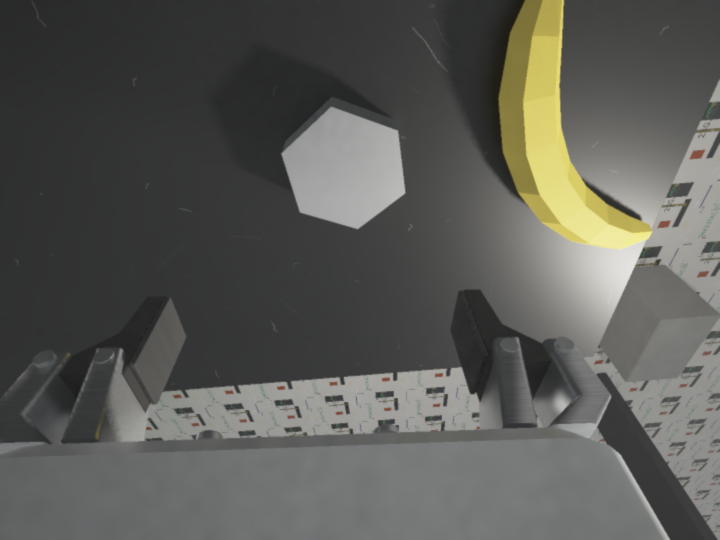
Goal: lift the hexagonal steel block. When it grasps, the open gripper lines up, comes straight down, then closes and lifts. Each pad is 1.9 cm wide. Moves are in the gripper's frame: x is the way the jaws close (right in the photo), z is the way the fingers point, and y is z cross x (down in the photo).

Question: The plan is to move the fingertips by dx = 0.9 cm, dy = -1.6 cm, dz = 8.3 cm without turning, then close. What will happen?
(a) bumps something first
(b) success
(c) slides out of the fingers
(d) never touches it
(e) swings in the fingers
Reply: d
